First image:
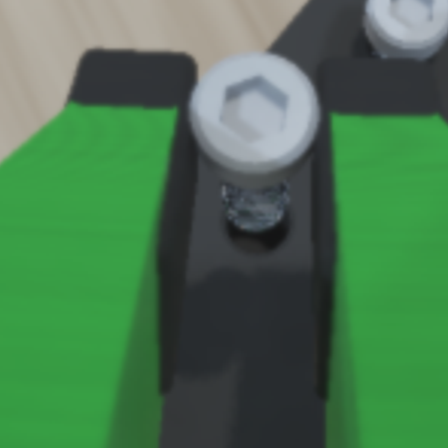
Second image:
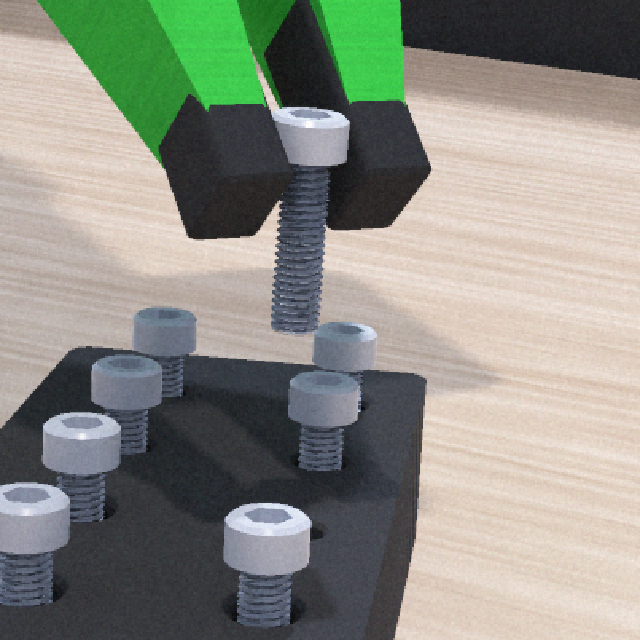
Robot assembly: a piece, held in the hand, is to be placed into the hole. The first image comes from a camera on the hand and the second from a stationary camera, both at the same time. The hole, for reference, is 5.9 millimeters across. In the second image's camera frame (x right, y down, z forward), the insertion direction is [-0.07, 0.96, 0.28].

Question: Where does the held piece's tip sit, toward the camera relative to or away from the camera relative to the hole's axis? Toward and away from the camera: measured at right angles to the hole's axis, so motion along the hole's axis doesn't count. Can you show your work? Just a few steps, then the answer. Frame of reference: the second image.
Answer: Tip at [294, 328], hole at [294, 529]
Gap along the axis ≈ 20.5 mm
Pushed straight in, it lands at [284, 521]
Its miss has a component of 7.5 px away from the camera
Scale that way ≈ 3.46 px/mm
Offset = 7.5 / 3.46 = 2.2 mm
So: away

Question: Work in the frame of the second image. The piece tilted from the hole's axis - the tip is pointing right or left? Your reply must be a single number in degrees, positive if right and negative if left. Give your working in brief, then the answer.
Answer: Tip at [294, 328]
20 mm back along its center line: [308, 131]
If it were straight, that would be at [304, 130]
The difference has a component of 4.5 px right
At about 10.33 px/mm, that's 4.5 / 10.33 = 0.4 mm
Its tail end leans asin(0.4 / 20) = 1° that way, so its tip points left
So: -1

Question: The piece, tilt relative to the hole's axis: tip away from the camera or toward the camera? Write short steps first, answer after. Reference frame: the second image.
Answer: Tip at [294, 328]
20 mm back along its center line: [308, 131]
If it were straight, that would be at [304, 130]
The difference has a component of 1.3 px toward the camera
At about 1.76 px/mm, that's 1.3 / 1.76 = 0.7 mm
Its tail end leans asin(0.7 / 20) = 2° that way, so its tip points away from the camera
So: away
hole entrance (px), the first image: [257, 221]
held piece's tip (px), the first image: [255, 199]
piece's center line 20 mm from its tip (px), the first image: [254, 117]
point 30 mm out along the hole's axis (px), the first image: [257, 137]
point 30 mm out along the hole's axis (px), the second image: [309, 241]
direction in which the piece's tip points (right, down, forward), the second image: [-0.10, 0.94, 0.32]
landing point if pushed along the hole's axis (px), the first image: [255, 247]

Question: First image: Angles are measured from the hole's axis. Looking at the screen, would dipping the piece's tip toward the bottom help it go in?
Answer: No
